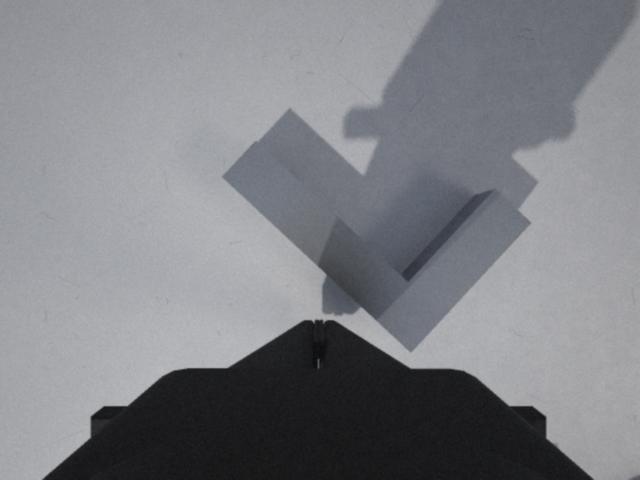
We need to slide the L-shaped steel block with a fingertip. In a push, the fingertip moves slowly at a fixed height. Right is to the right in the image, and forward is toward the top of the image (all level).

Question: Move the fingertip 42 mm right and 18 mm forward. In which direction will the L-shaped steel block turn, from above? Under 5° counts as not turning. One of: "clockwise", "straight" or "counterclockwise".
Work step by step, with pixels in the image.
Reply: The push goes from [319, 335] to [401, 300].
In the image, it goes mostly right.
The center of mass is at [374, 248].
The push's line passes below the center of mass.
Pushing right, below the center of mass, turns it counterclockwise.
Answer: counterclockwise
